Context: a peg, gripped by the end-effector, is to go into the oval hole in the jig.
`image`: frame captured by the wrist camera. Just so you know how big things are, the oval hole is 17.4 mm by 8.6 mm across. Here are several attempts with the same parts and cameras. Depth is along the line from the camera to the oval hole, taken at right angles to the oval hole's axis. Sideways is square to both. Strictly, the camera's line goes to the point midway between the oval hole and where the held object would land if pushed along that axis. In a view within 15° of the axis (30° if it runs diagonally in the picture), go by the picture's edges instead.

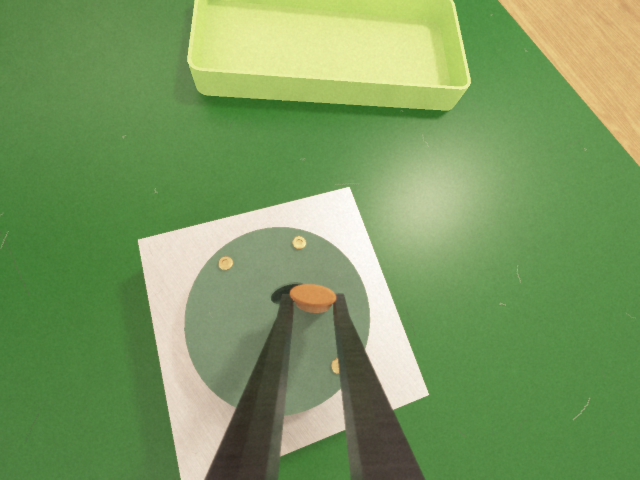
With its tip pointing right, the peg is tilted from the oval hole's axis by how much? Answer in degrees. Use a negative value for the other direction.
6
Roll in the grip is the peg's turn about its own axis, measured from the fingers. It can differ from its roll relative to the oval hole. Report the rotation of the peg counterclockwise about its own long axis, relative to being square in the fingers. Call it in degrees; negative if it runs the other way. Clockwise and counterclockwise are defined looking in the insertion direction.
-7
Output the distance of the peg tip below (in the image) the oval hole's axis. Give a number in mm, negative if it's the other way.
5
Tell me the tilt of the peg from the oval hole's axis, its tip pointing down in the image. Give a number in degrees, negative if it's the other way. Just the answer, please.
-2
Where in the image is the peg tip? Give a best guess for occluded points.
(313, 304)
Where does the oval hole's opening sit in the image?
(288, 293)
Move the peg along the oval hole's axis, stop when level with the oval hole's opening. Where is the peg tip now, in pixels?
(312, 304)

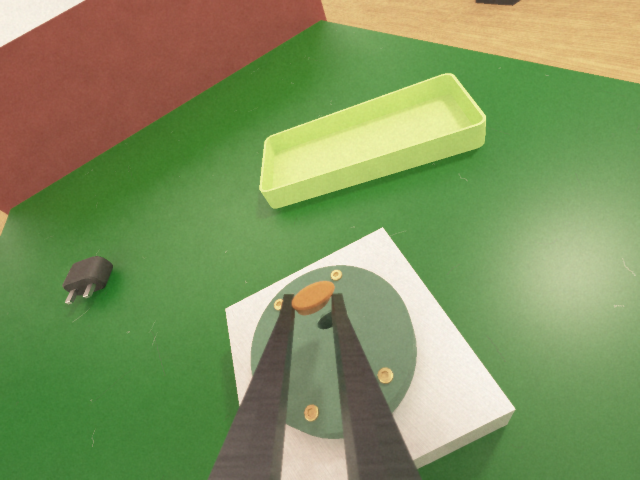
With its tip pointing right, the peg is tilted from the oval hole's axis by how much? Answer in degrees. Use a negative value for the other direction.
-3
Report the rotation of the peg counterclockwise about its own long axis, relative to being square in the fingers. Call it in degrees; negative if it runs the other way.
27
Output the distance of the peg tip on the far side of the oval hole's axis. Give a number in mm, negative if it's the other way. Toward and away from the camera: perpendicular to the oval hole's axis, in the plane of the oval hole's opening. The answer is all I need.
-1
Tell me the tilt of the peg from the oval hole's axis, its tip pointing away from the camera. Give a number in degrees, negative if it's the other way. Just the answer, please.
31
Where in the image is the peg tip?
(313, 304)
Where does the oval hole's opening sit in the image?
(331, 318)
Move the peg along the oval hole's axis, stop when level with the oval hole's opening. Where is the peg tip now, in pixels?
(327, 323)
